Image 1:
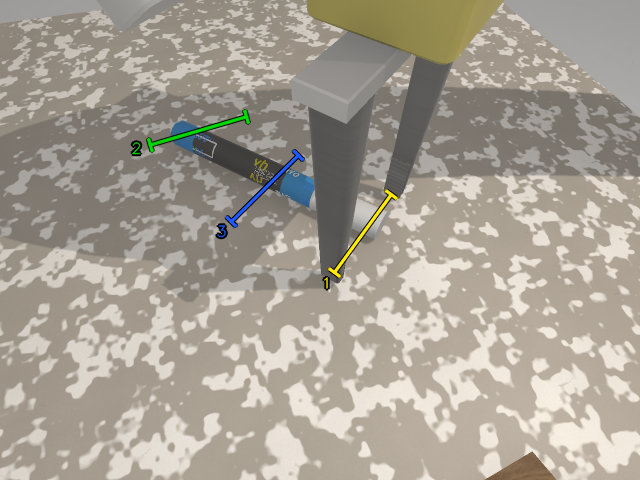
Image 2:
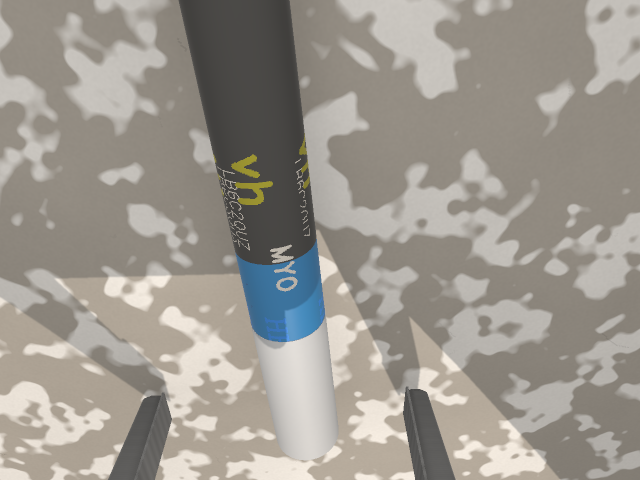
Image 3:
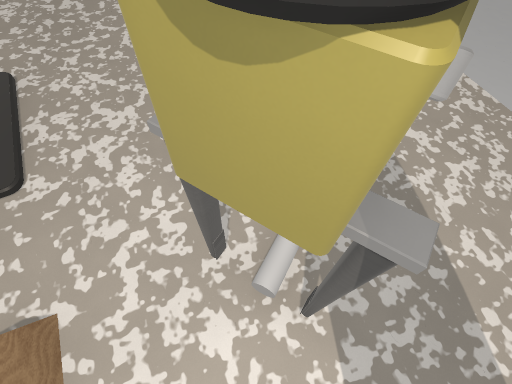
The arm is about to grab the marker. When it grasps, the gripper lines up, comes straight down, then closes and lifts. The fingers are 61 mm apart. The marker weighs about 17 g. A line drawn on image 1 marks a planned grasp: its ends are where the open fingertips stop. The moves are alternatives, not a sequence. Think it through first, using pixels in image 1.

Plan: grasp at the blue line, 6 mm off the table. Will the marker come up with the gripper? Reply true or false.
Open fingertips: [231, 221] and [298, 155]
Way in: clear.
The fingers overlap it by 10 mm from their tips.
Width at the pads: 15 mm
Once gripped, the pads press on it head-on.
Weight: about 17 g
Center of mass: [272, 175], 1 mm horizontally from the middle of where it's gripped
The pads can hold that.
Answer: true

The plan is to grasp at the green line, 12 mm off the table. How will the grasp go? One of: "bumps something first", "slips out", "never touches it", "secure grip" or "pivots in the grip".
Open fingertips: [150, 145] and [246, 116]
Way in: clear.
The fingers overlap it by 4 mm from their tips.
They meet a corner or a slope.
That's too steep for friction to hold.
Answer: slips out
